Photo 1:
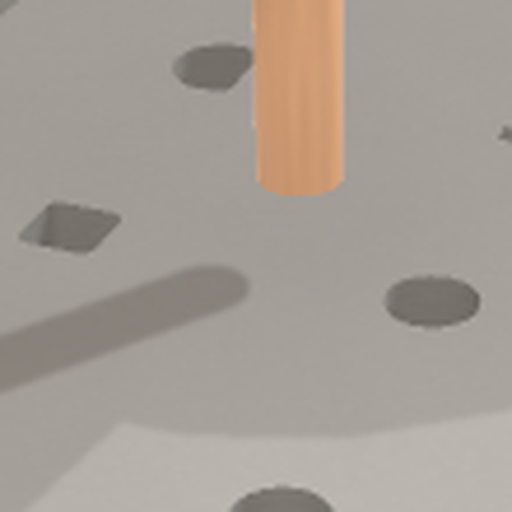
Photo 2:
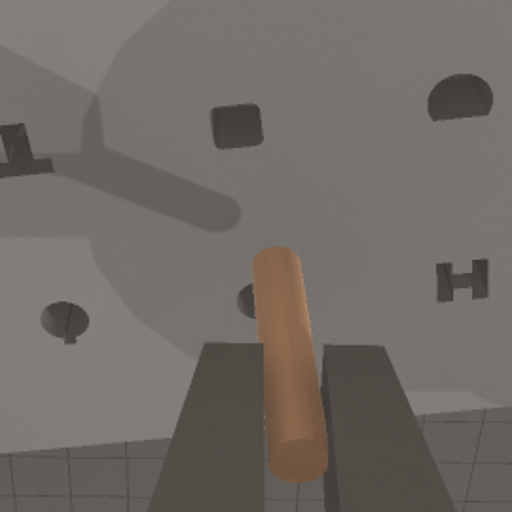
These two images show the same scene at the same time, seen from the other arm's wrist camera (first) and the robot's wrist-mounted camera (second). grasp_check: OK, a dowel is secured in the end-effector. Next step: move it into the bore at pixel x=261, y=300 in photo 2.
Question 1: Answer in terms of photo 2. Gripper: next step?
Shift the dowel 2.1 mm to the left and 10.9 mm further from the camera. Then slide it straight in.
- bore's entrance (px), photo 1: [432, 301]
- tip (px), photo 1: [299, 176]
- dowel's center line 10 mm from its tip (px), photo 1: [297, 43]
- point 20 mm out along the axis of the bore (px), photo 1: [435, 35]
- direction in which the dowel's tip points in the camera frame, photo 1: [0.01, 0.86, 0.50]
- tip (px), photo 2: [275, 266]
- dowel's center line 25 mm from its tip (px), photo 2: [295, 428]
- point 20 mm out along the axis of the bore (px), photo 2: [267, 420]
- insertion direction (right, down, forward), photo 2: [-0.01, -0.48, 0.87]
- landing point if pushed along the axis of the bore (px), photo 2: [273, 234]
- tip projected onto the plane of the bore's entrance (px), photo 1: [300, 252]
